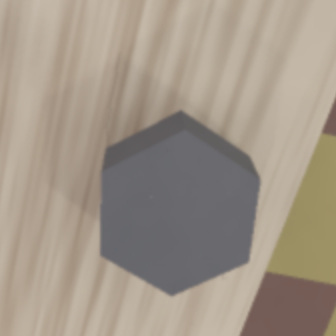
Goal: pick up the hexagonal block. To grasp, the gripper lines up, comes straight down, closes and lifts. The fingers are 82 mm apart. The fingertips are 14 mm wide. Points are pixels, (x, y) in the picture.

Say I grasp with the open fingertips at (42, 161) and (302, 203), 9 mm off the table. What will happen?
It's held firmly, and lifts cleanly.
